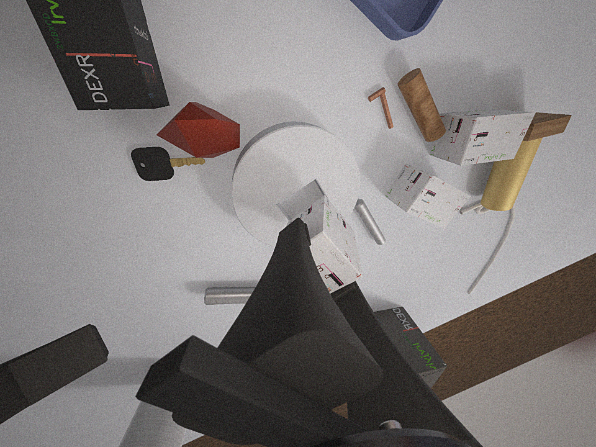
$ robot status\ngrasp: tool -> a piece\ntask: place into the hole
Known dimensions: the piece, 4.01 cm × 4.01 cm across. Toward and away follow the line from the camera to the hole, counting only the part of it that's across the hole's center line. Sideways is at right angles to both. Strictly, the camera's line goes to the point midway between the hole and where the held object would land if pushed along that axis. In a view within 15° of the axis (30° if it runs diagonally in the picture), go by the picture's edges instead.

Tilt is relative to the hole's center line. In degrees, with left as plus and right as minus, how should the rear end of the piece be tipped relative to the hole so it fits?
-15.4°
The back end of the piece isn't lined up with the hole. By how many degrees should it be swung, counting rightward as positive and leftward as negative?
+15.4°
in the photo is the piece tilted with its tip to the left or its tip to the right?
right
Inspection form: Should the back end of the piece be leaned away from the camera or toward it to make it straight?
The back end should be leaned 13.0° away from the camera.
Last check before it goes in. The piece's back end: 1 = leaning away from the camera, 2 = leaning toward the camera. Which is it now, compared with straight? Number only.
2
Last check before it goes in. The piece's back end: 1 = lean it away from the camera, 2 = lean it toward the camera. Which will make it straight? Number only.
1
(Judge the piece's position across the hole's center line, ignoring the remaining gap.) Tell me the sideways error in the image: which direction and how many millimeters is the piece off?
Right, 2.9 mm
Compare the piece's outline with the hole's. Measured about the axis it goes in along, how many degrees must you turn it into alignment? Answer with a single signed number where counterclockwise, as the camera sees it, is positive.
-9.5 degrees
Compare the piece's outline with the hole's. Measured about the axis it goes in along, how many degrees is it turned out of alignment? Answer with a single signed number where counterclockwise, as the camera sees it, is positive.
+9.5 degrees
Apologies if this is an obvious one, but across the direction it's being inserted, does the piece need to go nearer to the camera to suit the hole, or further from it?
nearer
